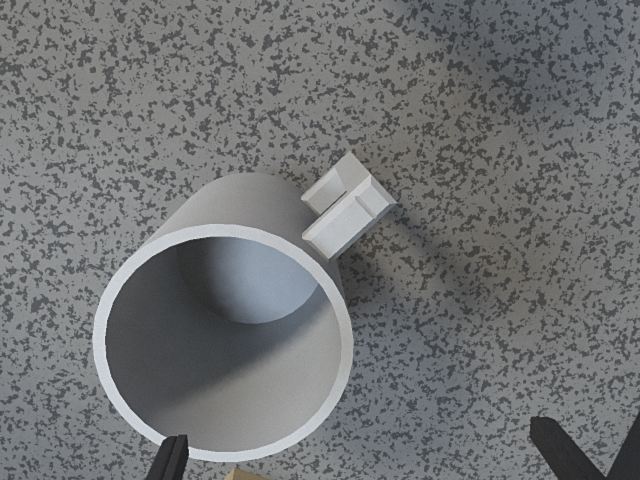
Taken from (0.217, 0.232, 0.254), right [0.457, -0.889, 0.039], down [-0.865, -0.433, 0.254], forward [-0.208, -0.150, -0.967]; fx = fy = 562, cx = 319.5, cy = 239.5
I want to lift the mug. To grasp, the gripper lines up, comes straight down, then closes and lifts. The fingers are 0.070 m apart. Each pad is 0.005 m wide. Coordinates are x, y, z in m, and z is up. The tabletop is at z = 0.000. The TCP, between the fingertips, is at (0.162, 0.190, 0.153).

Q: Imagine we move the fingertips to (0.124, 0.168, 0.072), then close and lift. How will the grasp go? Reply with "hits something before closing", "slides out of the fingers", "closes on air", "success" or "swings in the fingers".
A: closes on air
